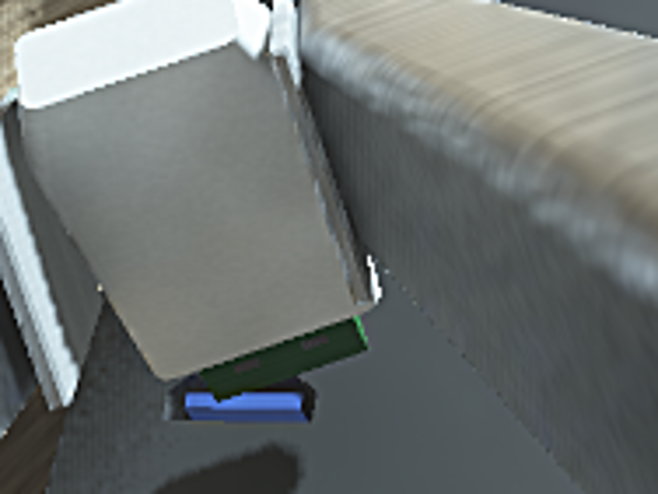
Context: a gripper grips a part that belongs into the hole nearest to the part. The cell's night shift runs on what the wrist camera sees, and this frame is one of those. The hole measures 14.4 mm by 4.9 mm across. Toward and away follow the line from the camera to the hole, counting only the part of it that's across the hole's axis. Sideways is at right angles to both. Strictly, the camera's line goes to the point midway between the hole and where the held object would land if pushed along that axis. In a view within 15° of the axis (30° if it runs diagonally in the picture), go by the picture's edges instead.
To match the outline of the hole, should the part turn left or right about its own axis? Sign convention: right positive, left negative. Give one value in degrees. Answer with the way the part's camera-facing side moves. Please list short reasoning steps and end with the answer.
Across its leading end, its midline runs from (213, 382) to (363, 330)
Matched to the hole, that would run from (214, 355) to (364, 356)
So it's rolled about 22° right
Answer: -22
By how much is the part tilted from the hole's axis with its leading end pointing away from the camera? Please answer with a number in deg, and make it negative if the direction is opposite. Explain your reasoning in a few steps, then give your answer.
Leading end at (288, 356)
30 mm back along its center line: (189, 162)
If it were straight, that would be at (189, 162)
The difference has a component of 0.0 px farther from the camera
At about 9.94 px/mm, that's 0.0 / 9.94 = 0.0 mm
Its tail end leans asin(0.0 / 30) = 0° that way
Answer: 0
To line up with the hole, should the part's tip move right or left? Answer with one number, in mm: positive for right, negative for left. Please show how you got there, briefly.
Leading end at (288, 356), hole at (241, 396)
Gap along the axis ≈ 5.7 mm
Pushed straight in, it lands at (304, 387)
Its miss has a component of 60.4 px right
Scale that way ≈ 11.26 px/mm
Offset = 60.4 / 11.26 = 5.4 mm
Answer: -5.4
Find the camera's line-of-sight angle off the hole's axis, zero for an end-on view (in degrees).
33°
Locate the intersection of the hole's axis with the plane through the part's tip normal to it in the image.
(223, 365)
